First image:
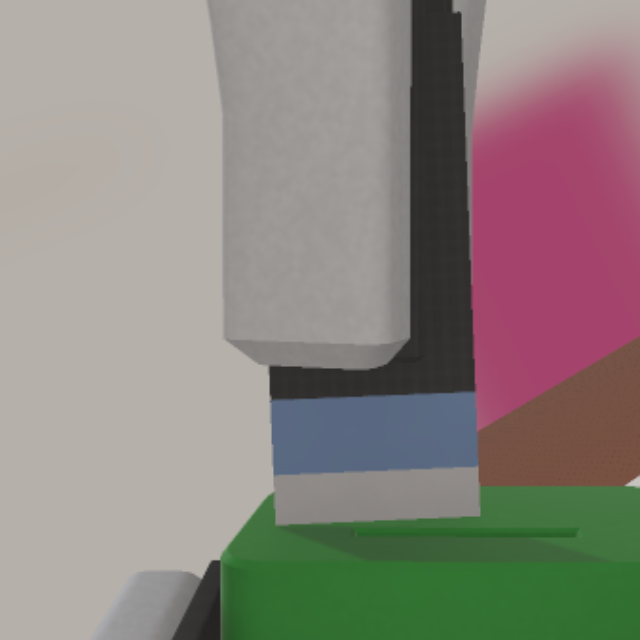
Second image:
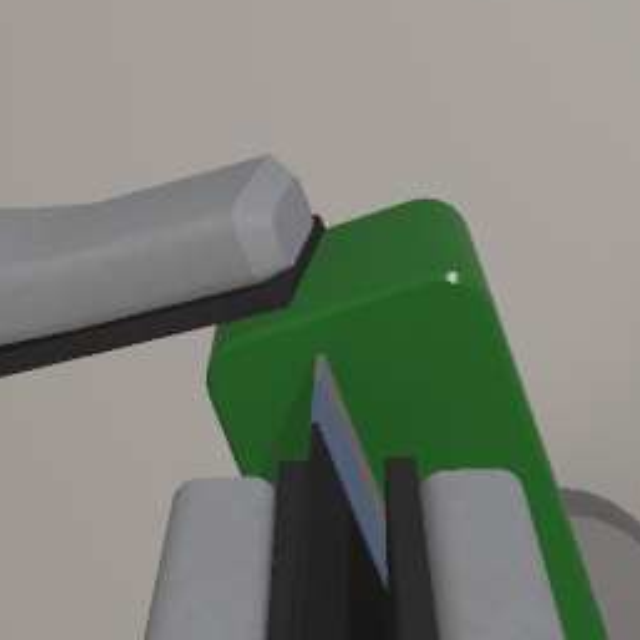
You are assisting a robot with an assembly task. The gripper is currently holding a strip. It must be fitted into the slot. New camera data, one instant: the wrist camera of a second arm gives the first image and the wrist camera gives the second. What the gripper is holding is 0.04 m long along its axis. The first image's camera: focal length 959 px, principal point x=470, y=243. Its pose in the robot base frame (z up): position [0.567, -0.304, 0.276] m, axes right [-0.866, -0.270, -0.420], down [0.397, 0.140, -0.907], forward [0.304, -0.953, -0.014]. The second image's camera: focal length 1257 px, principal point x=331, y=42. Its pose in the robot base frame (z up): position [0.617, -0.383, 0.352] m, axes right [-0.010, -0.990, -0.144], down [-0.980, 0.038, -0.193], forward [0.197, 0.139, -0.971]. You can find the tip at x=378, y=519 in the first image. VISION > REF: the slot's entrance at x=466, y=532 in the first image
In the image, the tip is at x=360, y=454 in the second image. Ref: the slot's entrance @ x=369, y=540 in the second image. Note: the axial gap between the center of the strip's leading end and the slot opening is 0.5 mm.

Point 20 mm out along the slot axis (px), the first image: x=466, y=277
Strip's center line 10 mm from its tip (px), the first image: x=373, y=395
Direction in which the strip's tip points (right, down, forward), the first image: [0.04, 1.00, 0.03]
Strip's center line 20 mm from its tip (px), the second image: x=358, y=633
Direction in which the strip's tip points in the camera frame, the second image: [0.03, -0.18, 0.98]
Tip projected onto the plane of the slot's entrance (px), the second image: x=360, y=451
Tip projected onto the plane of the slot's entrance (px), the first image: x=378, y=525

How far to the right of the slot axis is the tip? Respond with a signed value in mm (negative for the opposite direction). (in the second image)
0

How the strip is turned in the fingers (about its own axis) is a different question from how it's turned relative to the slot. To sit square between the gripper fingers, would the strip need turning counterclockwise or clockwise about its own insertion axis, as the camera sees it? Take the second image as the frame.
Clockwise

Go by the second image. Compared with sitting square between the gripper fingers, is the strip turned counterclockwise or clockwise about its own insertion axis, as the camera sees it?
Counterclockwise

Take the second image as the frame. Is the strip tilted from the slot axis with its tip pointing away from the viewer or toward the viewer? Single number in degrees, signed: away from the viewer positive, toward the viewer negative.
1.9

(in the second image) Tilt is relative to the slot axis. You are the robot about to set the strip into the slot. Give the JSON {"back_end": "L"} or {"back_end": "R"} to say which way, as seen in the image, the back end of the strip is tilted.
{"back_end": "L"}

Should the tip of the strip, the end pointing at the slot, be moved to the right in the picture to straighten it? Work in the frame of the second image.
No

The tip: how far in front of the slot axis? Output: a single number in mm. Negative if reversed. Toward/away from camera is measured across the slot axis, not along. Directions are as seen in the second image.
7

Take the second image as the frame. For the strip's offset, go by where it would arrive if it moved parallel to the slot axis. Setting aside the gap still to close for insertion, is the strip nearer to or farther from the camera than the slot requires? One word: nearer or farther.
nearer

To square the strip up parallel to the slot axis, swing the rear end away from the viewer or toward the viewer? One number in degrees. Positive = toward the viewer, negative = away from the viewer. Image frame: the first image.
-0.9
